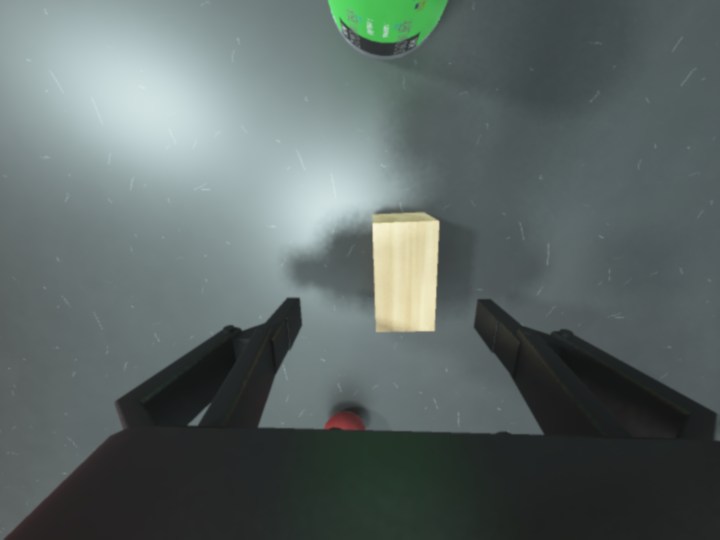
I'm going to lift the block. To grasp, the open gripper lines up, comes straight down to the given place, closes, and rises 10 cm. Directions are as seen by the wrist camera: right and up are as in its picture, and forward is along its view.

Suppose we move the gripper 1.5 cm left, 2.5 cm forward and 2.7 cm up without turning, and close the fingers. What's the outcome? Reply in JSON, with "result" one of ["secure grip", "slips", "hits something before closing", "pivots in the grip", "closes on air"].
{"result": "secure grip"}
